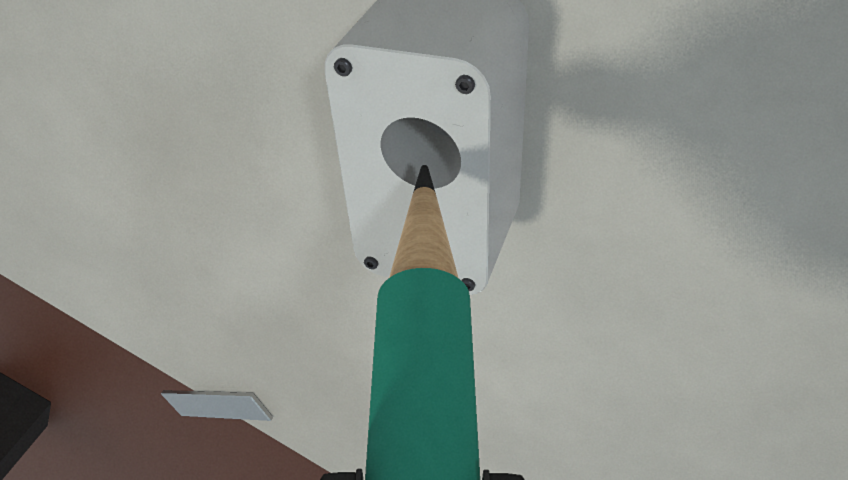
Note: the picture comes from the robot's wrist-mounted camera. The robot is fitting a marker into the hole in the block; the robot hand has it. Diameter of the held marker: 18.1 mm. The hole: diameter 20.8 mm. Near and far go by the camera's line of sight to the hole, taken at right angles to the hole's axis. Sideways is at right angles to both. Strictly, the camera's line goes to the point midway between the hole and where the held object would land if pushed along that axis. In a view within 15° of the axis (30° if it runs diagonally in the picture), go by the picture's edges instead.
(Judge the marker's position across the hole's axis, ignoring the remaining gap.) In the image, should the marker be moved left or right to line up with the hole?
Left

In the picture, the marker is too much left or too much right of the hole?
Too much right

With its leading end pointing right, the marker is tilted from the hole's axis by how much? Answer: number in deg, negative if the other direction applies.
-18

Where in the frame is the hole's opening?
(420, 154)

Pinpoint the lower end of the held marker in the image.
(424, 167)

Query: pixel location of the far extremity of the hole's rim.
(404, 181)

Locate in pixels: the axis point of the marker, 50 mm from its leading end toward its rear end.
(423, 335)

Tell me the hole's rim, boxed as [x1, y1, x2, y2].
[380, 117, 460, 188]

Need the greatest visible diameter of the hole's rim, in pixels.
86 px

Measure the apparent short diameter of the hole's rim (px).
64 px

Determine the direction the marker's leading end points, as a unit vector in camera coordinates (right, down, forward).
[0.00, -0.70, 0.72]

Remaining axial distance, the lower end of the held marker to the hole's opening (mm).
4.4 mm

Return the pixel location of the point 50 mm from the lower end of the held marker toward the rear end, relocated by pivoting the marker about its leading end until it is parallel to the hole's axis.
(334, 322)

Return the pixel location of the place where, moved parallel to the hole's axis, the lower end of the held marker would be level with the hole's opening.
(430, 157)
